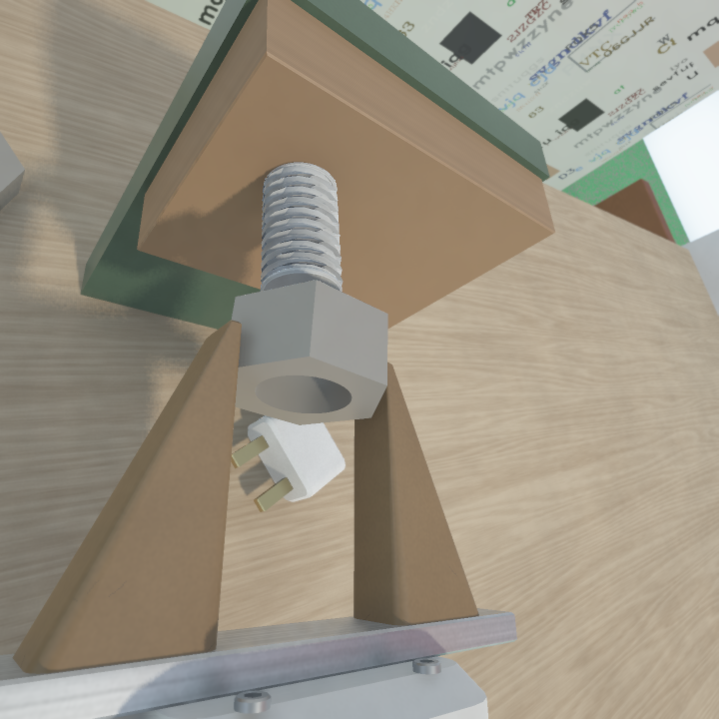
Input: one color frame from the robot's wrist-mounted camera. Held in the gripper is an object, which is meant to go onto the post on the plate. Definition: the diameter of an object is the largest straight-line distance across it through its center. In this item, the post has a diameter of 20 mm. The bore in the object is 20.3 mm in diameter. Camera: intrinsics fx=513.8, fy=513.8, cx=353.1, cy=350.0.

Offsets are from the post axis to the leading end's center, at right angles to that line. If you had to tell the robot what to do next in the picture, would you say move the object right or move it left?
I'd say move it left.

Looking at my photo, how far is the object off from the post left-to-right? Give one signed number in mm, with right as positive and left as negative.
+1.8 mm

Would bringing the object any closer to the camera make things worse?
Yes

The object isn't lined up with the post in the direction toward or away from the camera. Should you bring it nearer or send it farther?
Farther

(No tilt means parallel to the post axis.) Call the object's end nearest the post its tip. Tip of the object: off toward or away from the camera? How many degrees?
Away, 3.4°

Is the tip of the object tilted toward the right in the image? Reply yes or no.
yes
